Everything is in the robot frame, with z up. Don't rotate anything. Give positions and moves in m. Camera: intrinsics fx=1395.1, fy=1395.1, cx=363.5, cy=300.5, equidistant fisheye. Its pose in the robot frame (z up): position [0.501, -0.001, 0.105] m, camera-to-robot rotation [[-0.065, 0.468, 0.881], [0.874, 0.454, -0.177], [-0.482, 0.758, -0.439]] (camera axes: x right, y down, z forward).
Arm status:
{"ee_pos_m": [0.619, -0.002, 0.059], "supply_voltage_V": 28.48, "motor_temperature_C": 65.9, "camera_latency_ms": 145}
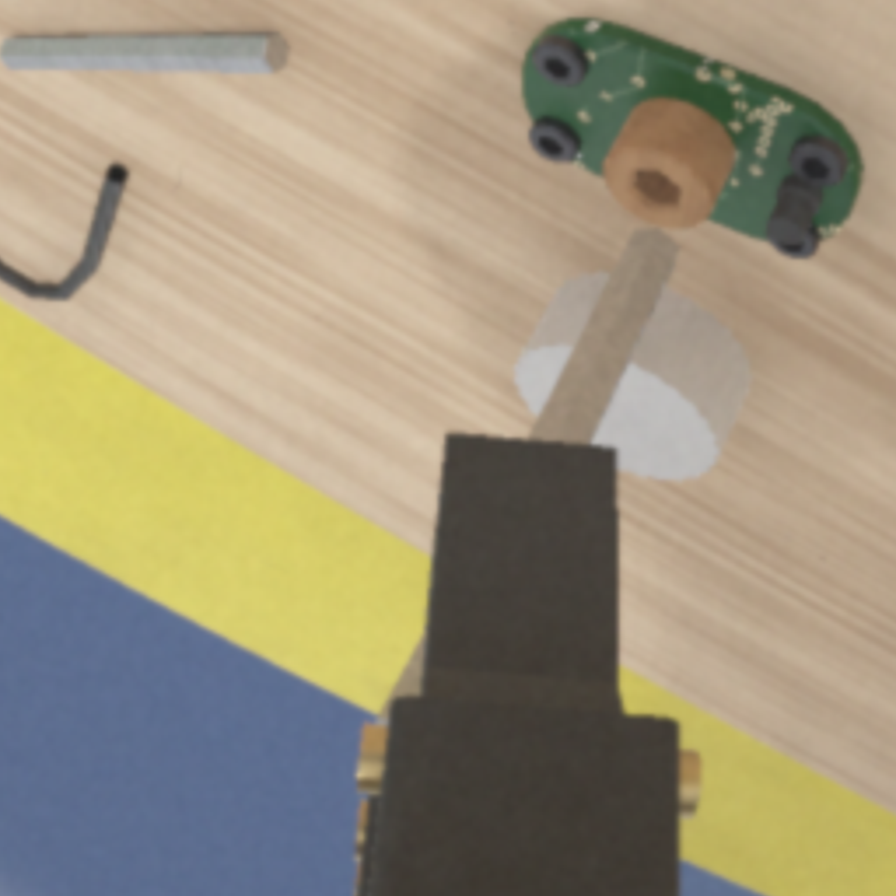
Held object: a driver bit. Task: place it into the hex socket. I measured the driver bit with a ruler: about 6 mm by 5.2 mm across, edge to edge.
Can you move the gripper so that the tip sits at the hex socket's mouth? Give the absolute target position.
[0.625, -0.005, 0.048]

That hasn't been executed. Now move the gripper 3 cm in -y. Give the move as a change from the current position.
[0.000, -0.030, 0.000]
